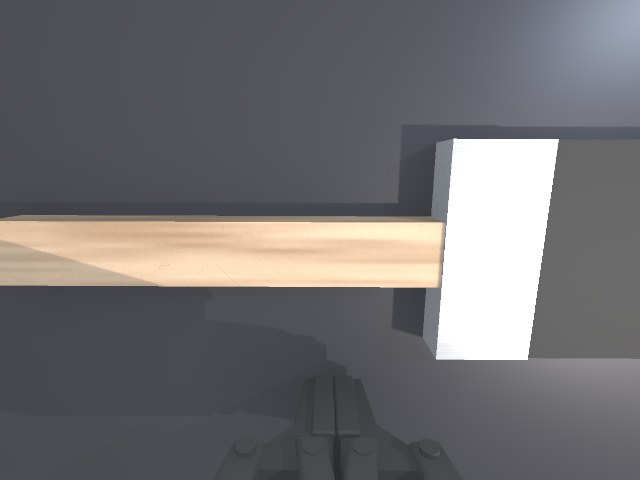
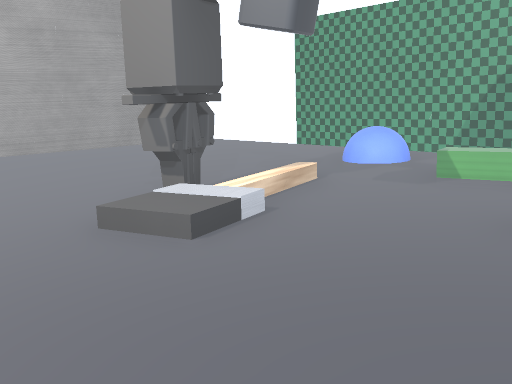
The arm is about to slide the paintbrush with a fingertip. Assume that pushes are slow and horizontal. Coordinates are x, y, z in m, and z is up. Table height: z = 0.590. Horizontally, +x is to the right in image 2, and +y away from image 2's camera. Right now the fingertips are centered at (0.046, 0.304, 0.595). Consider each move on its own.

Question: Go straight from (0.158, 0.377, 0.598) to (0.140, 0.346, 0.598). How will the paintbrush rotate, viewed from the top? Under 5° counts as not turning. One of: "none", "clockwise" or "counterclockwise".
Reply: none

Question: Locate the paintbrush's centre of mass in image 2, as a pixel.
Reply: (222, 196)

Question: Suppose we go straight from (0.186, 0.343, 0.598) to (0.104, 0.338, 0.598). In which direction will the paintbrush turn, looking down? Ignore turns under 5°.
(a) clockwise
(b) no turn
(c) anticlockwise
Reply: c

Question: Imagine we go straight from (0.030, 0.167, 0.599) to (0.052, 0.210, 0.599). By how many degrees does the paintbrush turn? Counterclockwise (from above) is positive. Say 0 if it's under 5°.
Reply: 0
